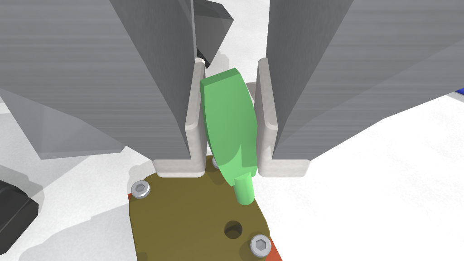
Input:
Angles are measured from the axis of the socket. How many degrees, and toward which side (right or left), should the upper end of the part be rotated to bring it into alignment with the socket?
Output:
9° to the right
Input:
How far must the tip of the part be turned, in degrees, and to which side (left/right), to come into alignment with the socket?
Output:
9 degrees, left
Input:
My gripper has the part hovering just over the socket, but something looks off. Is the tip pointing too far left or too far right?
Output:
Too far right.
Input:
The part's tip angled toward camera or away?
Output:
toward
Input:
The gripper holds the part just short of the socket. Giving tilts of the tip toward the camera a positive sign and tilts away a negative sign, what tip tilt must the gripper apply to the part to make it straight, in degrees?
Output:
-5°
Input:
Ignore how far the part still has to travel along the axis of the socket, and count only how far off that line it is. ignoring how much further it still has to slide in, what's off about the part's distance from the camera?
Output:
it's too far
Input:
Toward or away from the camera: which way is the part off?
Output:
Away from the camera
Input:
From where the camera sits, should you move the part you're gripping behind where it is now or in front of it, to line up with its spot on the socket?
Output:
In front
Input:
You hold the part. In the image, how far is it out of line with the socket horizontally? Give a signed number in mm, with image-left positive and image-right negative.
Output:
-3 mm
